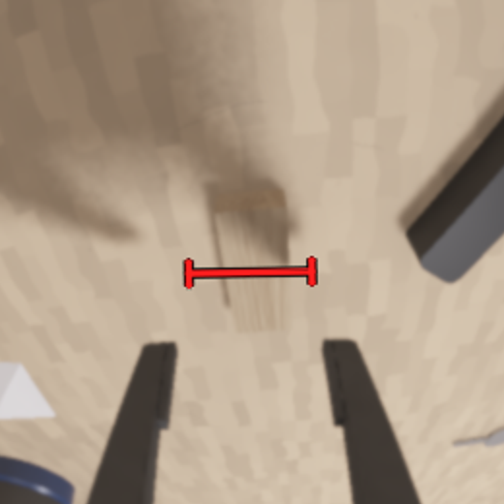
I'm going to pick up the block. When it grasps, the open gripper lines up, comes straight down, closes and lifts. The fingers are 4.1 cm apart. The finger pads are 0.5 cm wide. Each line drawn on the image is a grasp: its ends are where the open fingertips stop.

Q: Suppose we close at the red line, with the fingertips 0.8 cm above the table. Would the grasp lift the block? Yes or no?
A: Yes
